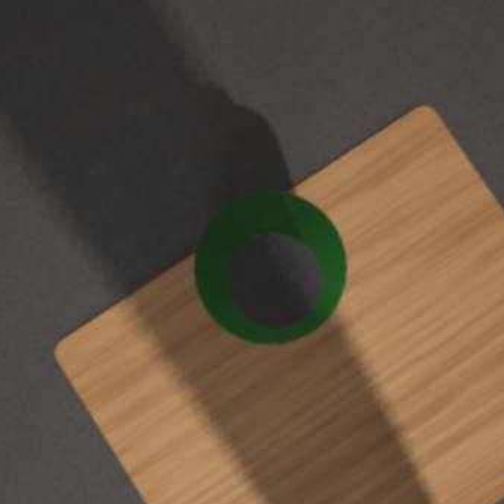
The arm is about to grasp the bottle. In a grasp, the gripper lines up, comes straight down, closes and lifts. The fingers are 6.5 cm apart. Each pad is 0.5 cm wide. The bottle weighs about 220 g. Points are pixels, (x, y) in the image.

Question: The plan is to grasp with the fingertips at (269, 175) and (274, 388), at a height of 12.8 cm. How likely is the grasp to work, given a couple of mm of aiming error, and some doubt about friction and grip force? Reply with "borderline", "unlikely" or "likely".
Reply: likely
